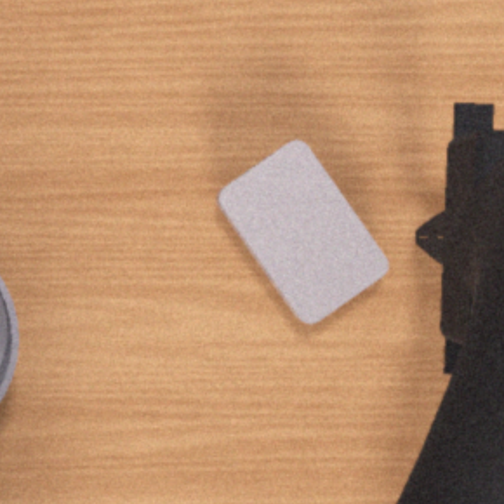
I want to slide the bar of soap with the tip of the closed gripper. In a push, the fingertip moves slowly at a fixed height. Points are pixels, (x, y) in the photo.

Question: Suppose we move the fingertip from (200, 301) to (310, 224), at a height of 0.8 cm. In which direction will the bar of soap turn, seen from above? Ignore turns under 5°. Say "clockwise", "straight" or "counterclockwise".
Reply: straight
